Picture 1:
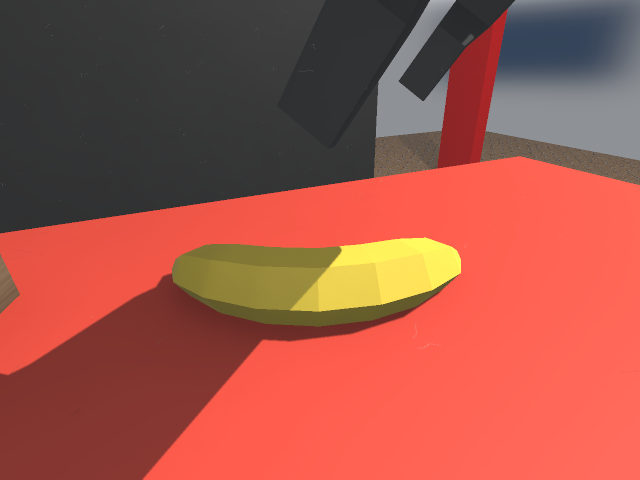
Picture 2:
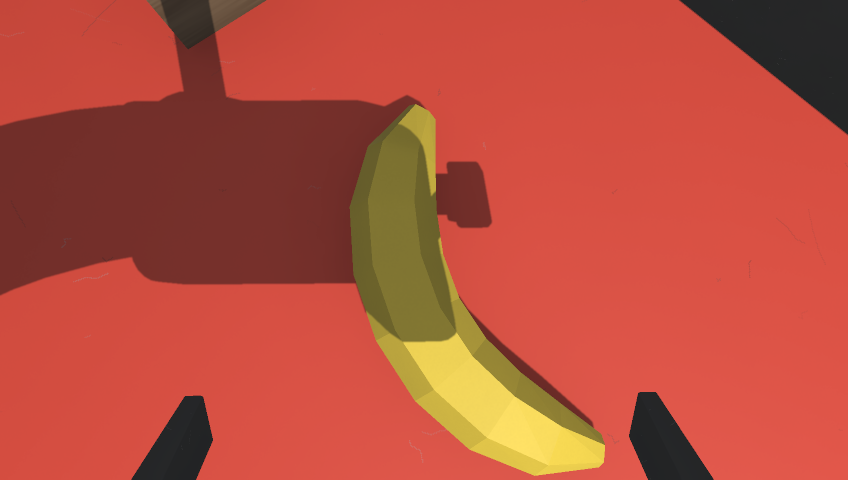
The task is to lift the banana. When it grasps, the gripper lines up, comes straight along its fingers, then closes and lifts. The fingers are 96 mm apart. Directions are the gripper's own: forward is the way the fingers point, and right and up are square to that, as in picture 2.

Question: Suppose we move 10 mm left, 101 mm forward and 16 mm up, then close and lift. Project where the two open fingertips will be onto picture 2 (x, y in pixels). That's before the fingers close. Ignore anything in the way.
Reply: [263, 189] and [521, 188]

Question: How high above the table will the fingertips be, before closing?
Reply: 17 mm

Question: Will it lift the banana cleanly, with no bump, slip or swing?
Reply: Yes

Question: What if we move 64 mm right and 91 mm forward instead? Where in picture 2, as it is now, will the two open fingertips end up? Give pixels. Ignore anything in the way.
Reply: [462, 238] and [721, 237]
